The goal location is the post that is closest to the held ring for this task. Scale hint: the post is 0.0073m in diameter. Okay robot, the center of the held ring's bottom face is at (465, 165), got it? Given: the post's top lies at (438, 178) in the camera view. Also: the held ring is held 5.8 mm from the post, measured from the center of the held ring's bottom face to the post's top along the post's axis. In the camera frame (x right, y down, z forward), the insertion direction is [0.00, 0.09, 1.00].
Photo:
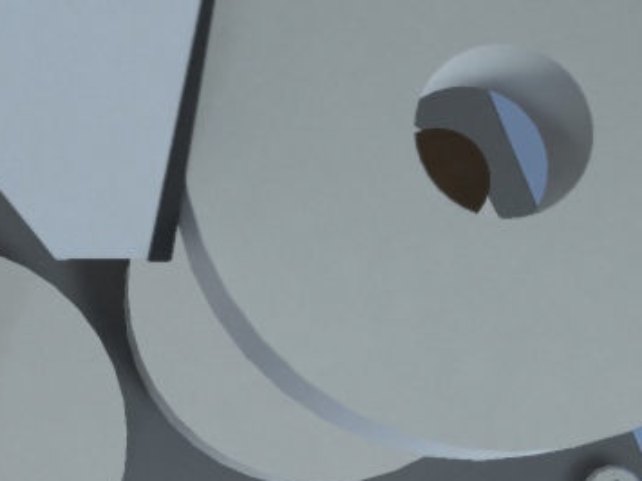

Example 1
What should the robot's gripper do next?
It's lined up and straight, so guide it straight on.

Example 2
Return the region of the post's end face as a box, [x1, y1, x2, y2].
[386, 127, 490, 229]

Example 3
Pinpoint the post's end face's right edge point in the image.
(490, 178)

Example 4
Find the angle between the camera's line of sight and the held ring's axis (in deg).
24°

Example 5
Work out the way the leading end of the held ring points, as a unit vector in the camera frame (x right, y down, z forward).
[0.00, 0.09, 1.00]

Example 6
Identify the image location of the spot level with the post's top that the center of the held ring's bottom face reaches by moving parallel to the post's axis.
(438, 190)

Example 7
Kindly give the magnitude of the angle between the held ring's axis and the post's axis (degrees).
0°
